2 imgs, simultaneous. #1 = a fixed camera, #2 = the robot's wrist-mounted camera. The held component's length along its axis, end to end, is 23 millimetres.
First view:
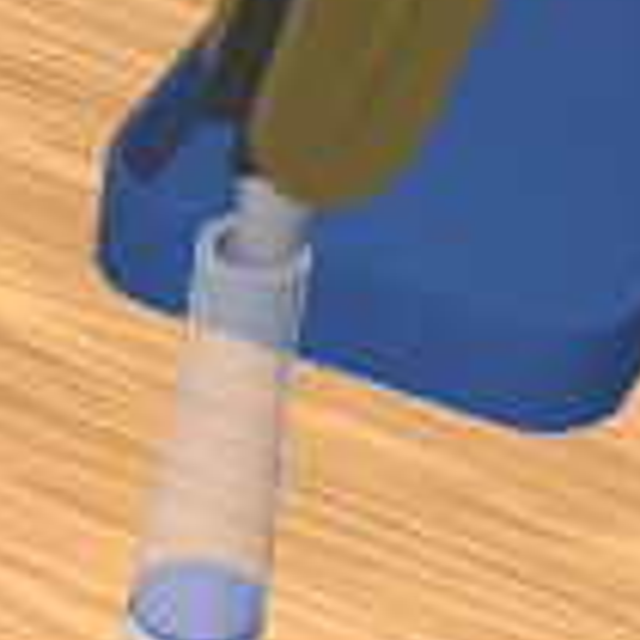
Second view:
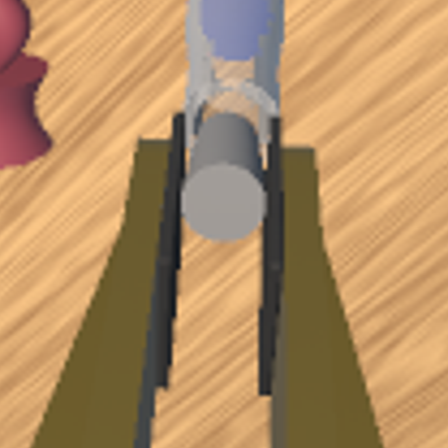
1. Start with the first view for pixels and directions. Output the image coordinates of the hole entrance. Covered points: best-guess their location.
[255, 247]
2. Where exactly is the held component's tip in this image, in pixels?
[270, 240]
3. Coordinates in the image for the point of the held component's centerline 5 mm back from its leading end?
[275, 211]
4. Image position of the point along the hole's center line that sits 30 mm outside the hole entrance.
[284, 68]
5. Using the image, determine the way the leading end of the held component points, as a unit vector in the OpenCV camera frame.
[-0.06, 0.72, 0.69]
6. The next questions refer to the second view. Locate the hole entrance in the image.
[231, 127]
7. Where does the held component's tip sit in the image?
[227, 141]
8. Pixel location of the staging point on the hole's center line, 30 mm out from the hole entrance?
[227, 205]
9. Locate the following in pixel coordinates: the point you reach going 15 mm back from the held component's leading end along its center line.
[224, 180]
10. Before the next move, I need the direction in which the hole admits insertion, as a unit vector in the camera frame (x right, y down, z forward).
[0.05, -0.46, 0.89]
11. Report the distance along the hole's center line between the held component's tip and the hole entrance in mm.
1.3 mm
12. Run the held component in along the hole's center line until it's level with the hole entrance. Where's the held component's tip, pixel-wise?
[227, 138]
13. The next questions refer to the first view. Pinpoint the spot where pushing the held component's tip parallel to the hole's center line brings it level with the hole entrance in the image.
[269, 248]
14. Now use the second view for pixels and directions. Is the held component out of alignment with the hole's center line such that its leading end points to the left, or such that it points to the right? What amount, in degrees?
0°
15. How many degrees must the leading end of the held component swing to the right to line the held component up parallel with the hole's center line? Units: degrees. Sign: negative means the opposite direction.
0
